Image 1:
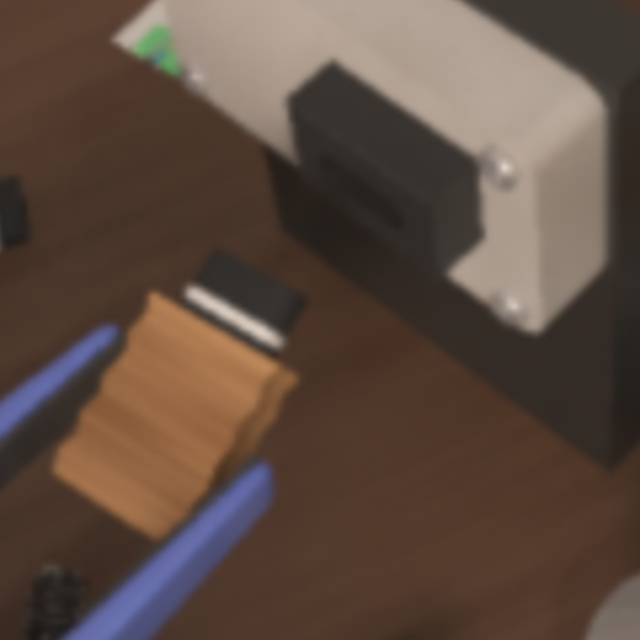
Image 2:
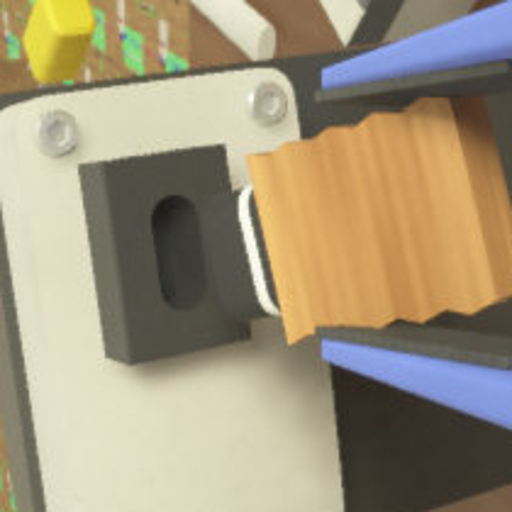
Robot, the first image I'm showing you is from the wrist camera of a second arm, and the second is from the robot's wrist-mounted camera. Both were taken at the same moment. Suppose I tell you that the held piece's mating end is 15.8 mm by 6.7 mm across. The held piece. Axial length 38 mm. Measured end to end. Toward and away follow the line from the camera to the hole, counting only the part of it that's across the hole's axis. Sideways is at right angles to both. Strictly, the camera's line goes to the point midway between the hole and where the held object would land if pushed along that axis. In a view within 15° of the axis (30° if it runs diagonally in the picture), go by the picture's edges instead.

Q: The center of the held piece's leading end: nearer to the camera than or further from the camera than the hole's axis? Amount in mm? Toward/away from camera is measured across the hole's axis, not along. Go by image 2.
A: 1.8 mm nearer

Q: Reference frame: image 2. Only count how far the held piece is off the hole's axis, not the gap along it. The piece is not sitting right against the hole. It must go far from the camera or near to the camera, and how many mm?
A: Far from the camera, by 1.8 mm.

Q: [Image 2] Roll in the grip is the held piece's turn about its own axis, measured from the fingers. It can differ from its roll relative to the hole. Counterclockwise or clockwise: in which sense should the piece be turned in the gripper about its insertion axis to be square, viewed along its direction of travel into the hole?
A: Clockwise

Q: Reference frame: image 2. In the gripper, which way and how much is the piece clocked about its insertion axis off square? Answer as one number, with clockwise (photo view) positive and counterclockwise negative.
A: -7°

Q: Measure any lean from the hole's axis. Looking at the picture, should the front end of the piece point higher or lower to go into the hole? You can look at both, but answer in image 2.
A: higher

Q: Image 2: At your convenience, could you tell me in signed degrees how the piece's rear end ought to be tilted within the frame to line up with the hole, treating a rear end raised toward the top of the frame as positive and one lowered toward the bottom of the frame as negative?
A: -13°

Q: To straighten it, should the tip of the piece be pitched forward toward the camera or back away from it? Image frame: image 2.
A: The tip should be pitched back away from the camera.
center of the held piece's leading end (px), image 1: (261, 272)
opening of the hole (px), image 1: (360, 191)
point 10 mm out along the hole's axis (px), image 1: (311, 235)
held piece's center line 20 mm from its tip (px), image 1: (187, 399)
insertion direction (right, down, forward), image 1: [0.67, -0.57, 0.48]
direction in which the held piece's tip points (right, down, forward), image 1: [0.49, -0.84, 0.23]
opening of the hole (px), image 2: (179, 253)
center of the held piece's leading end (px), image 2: (228, 259)
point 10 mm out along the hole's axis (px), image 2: (209, 255)
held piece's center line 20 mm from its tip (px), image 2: (355, 228)
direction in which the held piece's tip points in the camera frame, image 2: [-0.55, 0.20, 0.81]
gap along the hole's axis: 19.6 mm
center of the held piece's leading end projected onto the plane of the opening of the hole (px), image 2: (167, 253)
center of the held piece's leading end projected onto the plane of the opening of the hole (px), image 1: (360, 184)
